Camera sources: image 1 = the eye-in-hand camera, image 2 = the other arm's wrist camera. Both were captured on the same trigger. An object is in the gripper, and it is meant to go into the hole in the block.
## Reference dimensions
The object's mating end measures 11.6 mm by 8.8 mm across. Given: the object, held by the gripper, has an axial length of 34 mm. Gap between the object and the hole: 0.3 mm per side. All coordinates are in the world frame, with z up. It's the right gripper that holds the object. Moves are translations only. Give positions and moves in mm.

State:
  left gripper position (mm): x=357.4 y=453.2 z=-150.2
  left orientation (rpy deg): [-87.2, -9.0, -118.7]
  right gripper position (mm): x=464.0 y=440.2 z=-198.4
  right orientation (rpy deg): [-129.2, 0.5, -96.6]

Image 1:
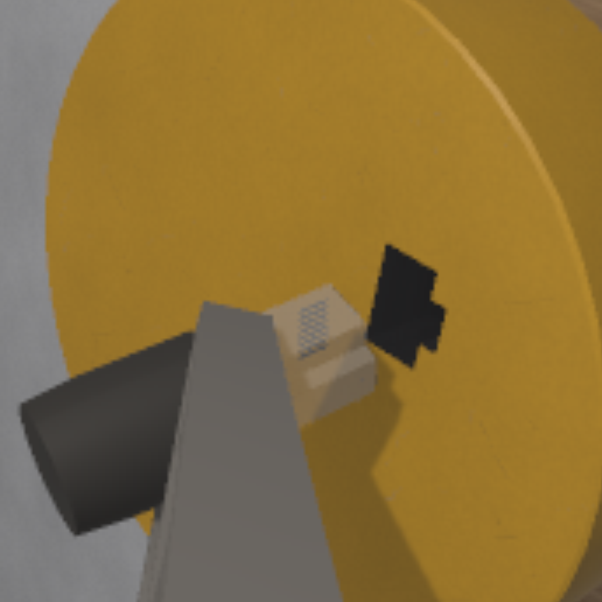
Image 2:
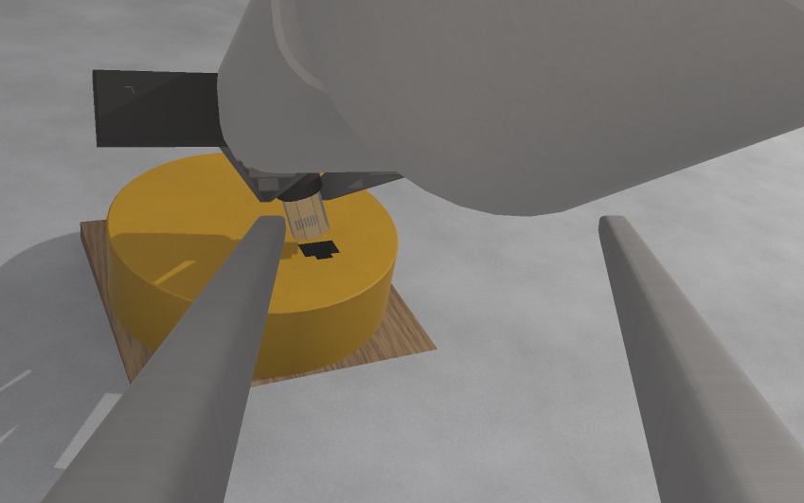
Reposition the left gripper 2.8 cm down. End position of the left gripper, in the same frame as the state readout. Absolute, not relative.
x=357.4 y=453.2 z=-178.2
